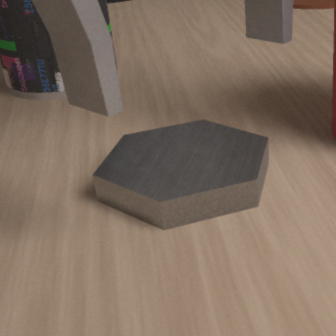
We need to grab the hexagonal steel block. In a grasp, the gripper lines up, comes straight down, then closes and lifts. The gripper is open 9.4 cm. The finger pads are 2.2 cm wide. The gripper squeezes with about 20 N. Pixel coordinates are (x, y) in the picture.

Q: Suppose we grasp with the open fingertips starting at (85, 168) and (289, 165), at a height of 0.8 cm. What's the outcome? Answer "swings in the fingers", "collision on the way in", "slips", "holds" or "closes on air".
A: holds
